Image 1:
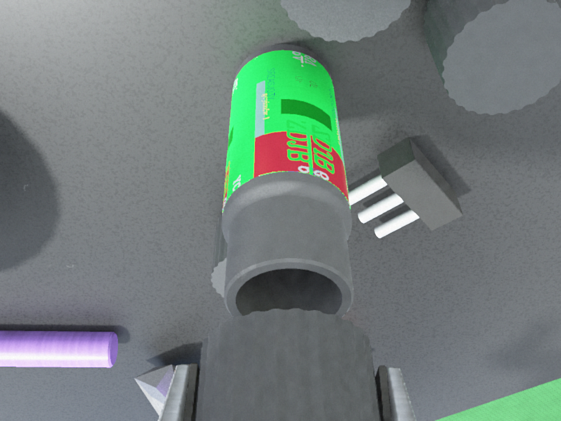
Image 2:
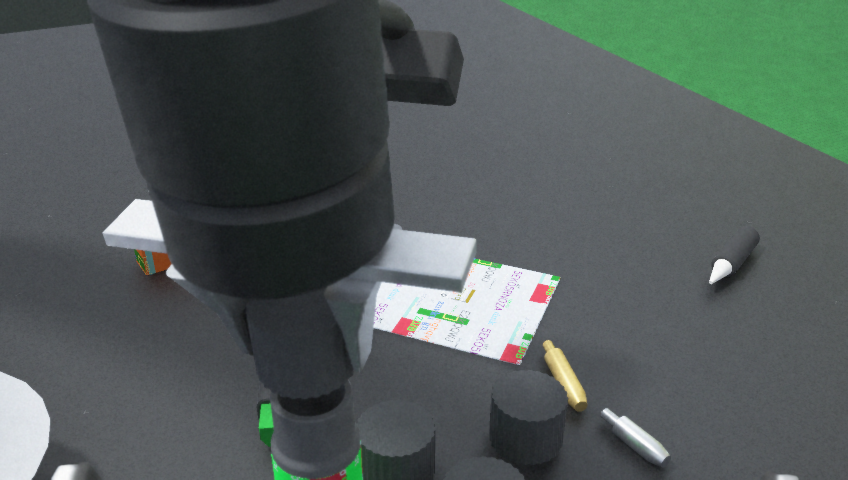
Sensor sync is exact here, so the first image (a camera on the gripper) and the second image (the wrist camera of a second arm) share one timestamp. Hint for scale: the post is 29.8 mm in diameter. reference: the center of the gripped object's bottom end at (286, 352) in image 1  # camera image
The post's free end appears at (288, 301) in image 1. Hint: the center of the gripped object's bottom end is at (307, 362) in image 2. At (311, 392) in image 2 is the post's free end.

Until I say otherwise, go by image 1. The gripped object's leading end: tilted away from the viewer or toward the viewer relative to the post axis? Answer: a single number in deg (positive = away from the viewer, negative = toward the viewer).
-3

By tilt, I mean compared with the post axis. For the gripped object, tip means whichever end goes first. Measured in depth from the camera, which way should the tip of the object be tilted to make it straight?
Away from the camera

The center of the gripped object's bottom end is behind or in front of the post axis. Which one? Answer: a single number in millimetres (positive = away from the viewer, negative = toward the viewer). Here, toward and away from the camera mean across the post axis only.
-1

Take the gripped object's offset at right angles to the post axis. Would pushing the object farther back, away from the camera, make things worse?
No
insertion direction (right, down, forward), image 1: [-0.02, -0.71, 0.70]
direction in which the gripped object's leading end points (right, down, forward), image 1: [-0.02, -0.75, 0.66]
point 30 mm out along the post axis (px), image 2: (305, 326)
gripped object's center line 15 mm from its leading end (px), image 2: (303, 330)
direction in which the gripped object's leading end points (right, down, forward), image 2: [0.02, 0.83, 0.56]
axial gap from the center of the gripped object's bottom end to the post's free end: 13 mm
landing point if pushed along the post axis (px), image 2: (309, 391)
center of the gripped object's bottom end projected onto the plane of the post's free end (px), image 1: (285, 300)
